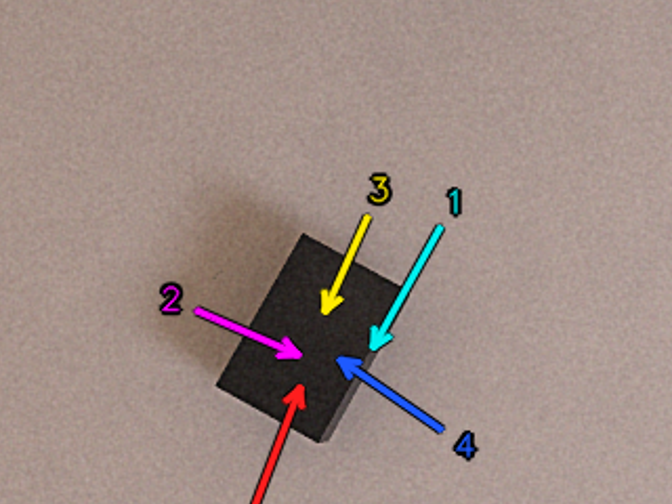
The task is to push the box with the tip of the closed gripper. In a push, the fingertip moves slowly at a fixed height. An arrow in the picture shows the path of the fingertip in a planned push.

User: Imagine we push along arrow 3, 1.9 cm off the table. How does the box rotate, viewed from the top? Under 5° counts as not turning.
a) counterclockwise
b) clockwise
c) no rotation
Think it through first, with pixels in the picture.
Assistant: The push goes from [367, 217] to [325, 310].
In the picture, it goes mostly down.
The center of mass is at [315, 339].
The push's line passes through the center of mass.
Pushing down, through the center of mass, slides it with almost no turn.
Answer: c
